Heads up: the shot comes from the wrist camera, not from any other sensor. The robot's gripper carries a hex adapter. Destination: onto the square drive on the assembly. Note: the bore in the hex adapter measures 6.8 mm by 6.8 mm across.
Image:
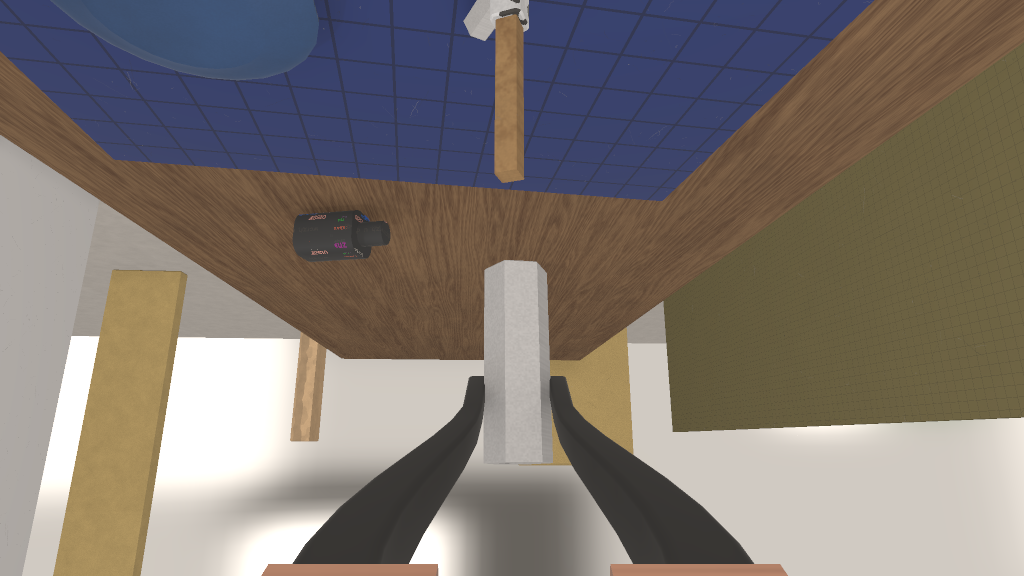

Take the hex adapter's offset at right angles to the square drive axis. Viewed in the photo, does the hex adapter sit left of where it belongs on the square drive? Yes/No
No
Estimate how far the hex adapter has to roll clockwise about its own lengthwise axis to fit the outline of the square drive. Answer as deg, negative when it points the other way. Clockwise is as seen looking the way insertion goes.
1
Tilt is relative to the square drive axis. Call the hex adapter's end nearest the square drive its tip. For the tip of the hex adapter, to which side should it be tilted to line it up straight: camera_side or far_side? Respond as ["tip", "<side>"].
["tip", "camera_side"]
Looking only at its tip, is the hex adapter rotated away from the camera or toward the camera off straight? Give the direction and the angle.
Away from the camera, 4°
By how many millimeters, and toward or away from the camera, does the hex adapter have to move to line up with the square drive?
6.8 mm away from the camera.
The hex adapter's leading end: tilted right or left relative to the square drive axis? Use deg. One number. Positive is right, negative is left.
-1
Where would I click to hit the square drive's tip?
(509, 176)
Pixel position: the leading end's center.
(515, 270)
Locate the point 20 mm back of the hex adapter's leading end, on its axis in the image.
(517, 352)
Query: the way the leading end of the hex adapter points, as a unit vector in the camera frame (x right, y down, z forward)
[-0.01, -0.94, 0.33]
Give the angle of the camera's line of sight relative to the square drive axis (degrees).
64°
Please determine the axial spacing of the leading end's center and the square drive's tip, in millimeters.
27.9 mm
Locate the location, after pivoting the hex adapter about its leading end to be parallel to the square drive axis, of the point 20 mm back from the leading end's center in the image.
(516, 354)
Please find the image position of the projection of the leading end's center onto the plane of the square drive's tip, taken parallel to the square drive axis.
(515, 163)
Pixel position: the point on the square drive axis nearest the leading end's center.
(509, 278)
